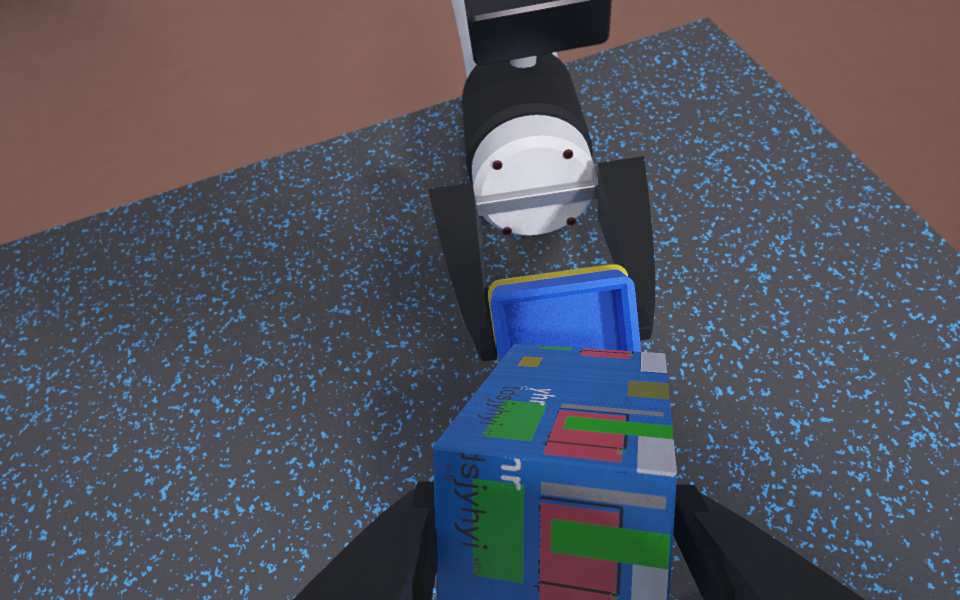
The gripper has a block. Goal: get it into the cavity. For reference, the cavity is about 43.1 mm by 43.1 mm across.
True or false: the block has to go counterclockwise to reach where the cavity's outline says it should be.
True.

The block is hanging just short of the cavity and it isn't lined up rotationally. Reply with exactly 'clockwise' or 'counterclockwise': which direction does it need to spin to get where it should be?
counterclockwise

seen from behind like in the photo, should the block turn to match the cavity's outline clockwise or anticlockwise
anticlockwise

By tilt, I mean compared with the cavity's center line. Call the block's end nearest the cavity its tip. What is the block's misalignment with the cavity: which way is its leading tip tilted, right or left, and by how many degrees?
Right, 12 degrees

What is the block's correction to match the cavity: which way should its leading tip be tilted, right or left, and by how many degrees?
Left, 12 degrees

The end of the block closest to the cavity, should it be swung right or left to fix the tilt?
It should be swung left.

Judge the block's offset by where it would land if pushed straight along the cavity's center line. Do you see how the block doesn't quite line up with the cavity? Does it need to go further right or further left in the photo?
It needs to go further right.

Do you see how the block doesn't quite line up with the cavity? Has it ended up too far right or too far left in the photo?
It's ended up too far left.

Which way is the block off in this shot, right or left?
It's off to the left.

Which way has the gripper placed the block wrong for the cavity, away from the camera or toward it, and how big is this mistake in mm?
Away from the camera, 2.8 mm.

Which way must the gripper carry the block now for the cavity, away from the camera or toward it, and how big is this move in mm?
Toward the camera, 2.8 mm.
